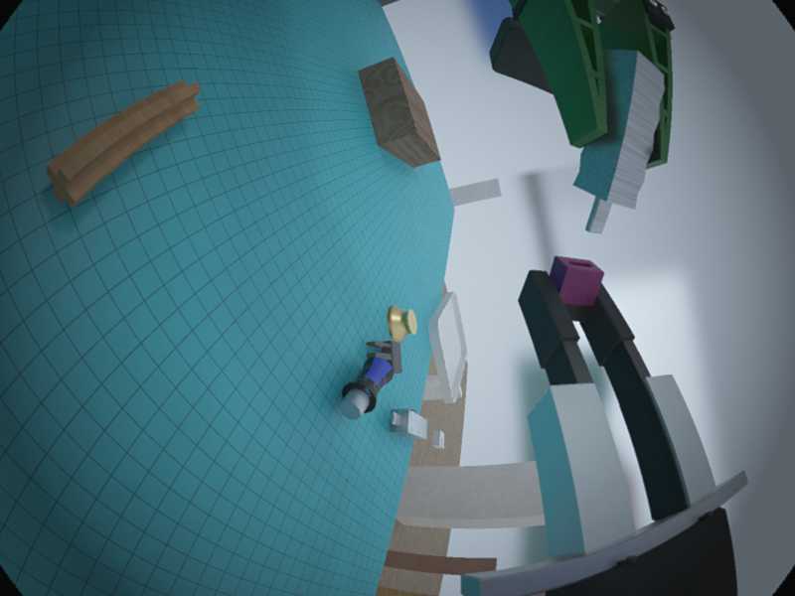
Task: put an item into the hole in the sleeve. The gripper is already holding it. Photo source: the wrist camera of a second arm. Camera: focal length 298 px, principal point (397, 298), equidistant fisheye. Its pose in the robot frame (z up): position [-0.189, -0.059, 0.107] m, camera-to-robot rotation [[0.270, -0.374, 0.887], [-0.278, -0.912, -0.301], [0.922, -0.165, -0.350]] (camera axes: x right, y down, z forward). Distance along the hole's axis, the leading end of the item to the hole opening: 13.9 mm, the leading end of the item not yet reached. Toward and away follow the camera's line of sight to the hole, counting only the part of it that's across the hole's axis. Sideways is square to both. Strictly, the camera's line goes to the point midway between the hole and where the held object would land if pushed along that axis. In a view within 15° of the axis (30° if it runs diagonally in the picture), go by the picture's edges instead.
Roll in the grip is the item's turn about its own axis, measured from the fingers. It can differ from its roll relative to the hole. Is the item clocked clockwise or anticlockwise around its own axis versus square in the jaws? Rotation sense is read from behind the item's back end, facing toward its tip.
anticlockwise
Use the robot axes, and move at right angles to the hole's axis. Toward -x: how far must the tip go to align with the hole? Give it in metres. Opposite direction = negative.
-0.0006
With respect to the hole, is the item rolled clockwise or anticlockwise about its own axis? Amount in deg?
17° anticlockwise
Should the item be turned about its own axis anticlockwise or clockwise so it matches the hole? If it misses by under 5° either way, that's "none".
clockwise
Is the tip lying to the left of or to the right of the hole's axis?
right
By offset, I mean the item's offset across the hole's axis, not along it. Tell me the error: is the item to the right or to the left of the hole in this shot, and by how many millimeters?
To the right, 1.8 millimeters
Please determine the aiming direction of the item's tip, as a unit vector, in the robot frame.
[0.17, -0.89, -0.43]
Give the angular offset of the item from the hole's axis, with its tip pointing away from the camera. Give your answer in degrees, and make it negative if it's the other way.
+1
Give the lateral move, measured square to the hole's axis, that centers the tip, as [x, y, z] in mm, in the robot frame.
[0.6, 0.7, -1.5]
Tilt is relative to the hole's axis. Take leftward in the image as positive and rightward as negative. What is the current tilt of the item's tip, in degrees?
5°
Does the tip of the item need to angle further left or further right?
Further right
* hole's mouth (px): (580, 263)
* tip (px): (593, 231)
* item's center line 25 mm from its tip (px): (612, 169)
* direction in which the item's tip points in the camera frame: [-0.10, 0.82, 0.57]
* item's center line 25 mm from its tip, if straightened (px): (607, 167)
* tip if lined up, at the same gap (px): (589, 230)
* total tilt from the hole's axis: 5°
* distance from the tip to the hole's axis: 0.0018 m
